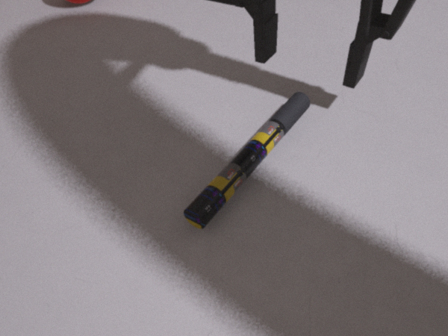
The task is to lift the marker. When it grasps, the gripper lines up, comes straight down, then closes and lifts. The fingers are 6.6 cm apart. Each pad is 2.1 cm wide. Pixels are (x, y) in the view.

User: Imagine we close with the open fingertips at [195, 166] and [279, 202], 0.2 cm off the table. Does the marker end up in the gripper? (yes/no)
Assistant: yes
